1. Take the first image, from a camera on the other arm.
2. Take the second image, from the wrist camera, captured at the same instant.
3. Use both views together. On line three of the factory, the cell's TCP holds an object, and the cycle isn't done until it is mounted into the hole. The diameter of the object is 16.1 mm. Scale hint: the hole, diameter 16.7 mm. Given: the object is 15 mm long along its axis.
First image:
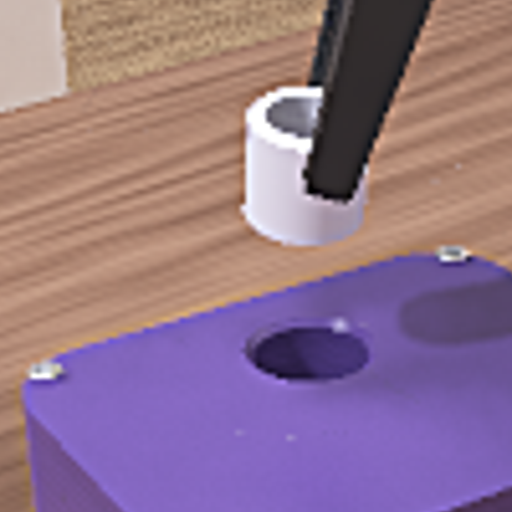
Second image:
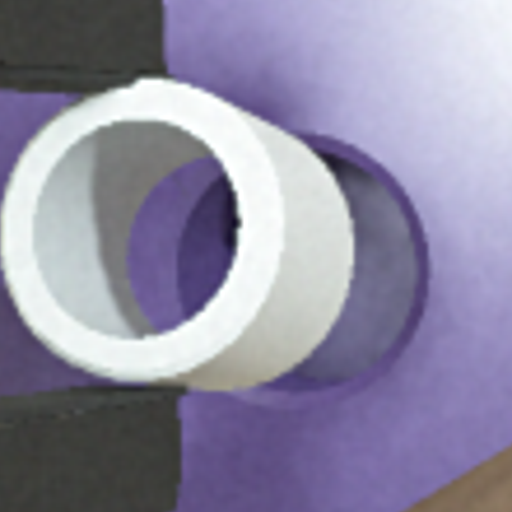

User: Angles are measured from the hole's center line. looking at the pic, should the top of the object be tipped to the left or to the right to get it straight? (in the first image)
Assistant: left
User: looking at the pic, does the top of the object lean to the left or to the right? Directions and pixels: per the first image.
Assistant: right
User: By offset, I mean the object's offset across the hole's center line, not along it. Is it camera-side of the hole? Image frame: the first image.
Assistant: Yes.
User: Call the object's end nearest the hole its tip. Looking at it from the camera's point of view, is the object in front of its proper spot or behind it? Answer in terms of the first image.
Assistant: front
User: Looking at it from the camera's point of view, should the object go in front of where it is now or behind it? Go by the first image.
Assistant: behind
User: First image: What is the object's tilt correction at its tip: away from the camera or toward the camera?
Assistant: The tip needs 7° toward the camera.
